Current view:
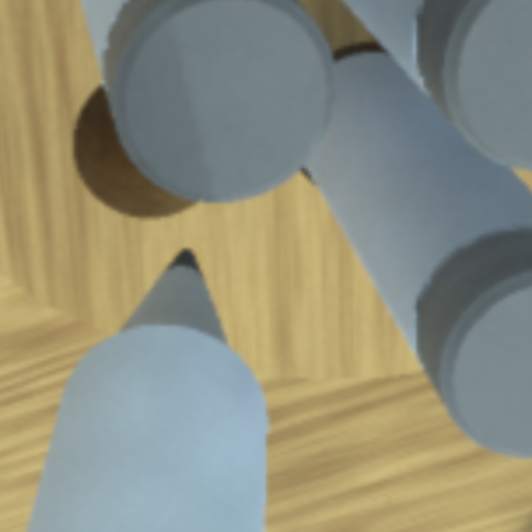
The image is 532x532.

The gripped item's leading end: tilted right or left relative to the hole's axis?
right

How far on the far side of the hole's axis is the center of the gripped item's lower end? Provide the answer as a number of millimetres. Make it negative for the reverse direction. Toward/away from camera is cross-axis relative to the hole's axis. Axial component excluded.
1.6

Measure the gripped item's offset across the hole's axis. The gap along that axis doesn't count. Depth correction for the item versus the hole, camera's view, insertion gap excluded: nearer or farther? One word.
nearer

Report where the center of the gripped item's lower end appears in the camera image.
(186, 256)

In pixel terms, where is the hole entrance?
(152, 142)

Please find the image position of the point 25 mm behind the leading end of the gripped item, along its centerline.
(172, 349)

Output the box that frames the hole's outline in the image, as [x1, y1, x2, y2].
[72, 63, 232, 218]

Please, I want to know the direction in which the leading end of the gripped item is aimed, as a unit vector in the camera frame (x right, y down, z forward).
[0.14, -0.45, 0.88]

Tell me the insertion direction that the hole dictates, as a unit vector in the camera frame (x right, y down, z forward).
[-0.03, -0.43, 0.90]

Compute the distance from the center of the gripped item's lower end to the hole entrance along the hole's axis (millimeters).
37.0

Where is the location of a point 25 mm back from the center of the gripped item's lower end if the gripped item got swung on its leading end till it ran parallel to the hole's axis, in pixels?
(215, 346)

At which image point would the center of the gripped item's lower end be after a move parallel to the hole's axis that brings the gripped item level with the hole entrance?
(152, 155)
